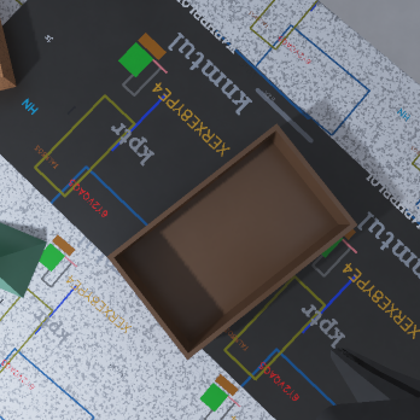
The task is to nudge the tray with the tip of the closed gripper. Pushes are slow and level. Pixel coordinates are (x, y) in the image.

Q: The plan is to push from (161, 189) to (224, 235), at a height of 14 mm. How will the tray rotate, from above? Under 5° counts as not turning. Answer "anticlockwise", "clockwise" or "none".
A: none

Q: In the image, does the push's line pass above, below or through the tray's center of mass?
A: Through it

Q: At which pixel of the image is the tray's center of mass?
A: (230, 239)
